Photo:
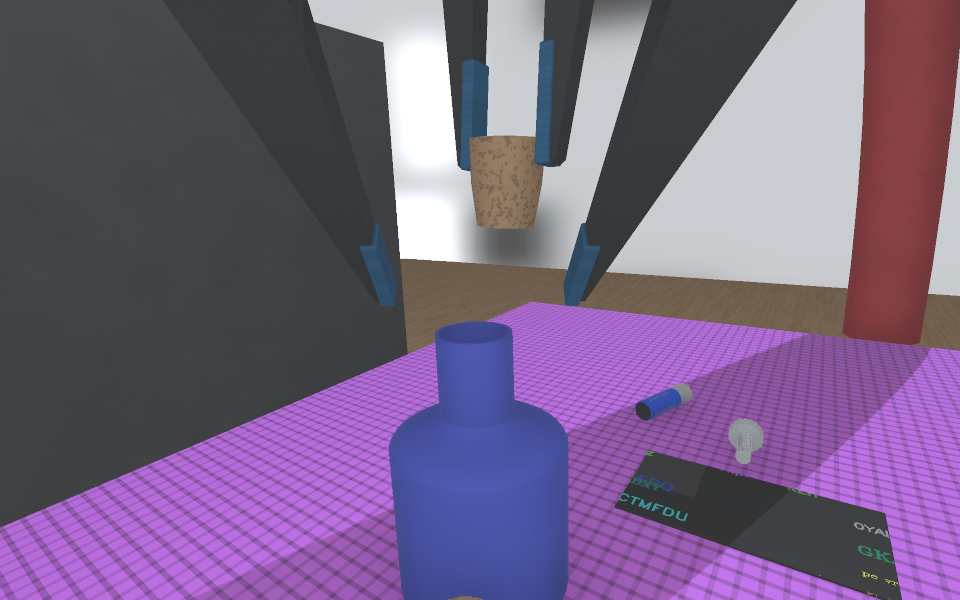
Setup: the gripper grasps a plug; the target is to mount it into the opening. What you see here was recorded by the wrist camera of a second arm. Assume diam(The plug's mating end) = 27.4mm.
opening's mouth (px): (473, 331)
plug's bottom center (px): (505, 225)
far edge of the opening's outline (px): (474, 322)
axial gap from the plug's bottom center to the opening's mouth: 40.4 mm
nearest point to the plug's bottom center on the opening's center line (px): (469, 229)
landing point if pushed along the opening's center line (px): (508, 324)

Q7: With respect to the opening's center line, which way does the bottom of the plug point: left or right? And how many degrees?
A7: left, 3°

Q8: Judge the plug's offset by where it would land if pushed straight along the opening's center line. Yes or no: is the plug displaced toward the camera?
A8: No

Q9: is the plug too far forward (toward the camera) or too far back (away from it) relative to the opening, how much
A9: too far back, 9.2 mm
